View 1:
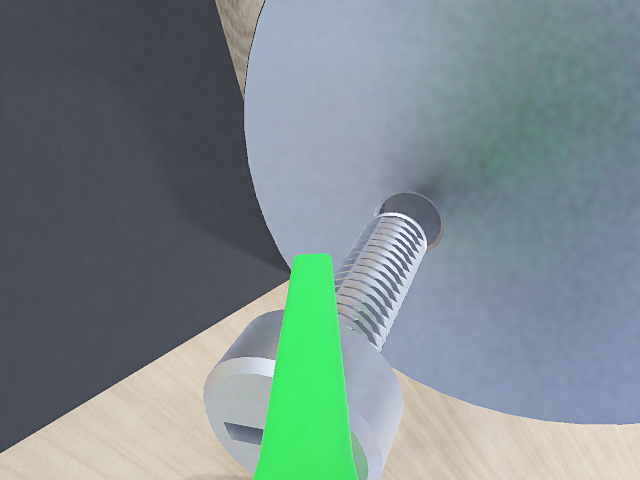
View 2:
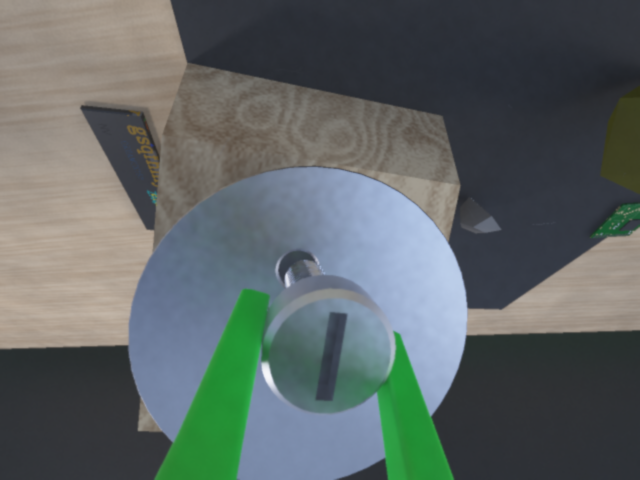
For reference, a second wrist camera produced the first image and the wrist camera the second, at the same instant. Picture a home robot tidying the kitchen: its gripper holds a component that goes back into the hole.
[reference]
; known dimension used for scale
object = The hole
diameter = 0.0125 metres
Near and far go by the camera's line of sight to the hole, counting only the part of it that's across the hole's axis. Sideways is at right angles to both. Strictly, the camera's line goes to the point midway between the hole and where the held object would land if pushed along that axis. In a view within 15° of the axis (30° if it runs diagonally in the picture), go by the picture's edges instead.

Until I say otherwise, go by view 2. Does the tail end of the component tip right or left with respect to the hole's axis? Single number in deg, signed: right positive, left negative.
-1.1
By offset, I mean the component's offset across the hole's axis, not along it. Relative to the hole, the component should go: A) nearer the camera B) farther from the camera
A
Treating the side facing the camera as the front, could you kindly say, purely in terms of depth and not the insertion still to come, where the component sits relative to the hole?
Behind it
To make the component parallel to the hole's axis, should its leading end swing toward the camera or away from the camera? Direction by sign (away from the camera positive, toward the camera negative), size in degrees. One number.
-0.8
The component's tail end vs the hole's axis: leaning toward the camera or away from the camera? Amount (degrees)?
Toward, 0.8 deg
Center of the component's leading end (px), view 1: (395, 239)
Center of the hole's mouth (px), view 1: (408, 223)
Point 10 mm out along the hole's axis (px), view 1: (393, 249)
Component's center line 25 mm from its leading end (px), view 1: (347, 326)
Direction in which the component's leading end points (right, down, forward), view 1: [0.39, -0.50, 0.77]
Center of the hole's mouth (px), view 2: (298, 270)
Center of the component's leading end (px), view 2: (304, 279)
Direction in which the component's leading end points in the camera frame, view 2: [-0.14, -0.17, 0.97]
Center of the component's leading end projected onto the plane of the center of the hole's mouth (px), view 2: (301, 271)
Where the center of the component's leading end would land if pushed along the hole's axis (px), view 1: (408, 218)
